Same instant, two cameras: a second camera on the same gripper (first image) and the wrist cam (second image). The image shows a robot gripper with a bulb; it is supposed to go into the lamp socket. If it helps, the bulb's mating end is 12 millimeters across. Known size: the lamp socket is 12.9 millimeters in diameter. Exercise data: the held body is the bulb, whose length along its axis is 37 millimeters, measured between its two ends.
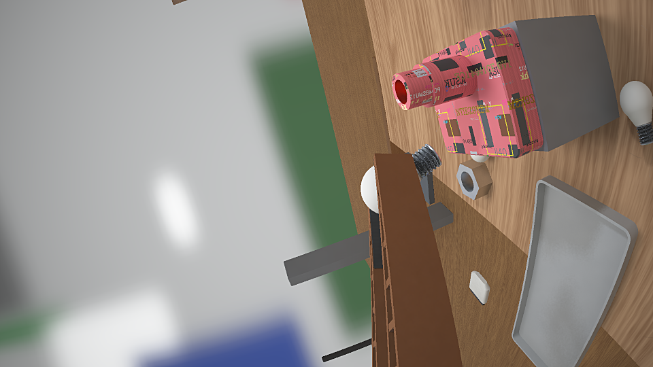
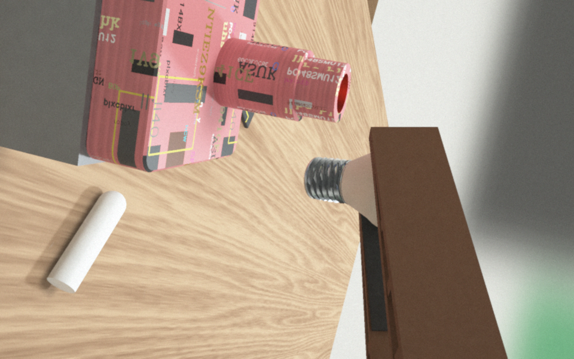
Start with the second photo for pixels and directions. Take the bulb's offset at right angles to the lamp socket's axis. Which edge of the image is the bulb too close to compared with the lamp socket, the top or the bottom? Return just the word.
bottom
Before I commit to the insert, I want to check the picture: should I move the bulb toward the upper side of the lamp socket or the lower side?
Move it toward the upper side in the picture.
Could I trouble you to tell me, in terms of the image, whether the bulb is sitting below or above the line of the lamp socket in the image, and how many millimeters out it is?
Below, 26 mm
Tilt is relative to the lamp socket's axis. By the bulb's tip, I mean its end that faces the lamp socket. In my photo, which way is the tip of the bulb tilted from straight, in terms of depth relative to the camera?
Away from the camera
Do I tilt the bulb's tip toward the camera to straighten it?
Yes.
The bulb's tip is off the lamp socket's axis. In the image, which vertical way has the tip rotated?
Down
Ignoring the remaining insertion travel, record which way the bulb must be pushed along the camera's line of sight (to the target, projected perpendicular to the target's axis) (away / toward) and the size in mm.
Away, 29 mm
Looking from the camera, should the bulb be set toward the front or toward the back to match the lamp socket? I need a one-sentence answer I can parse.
It should be set toward the back.
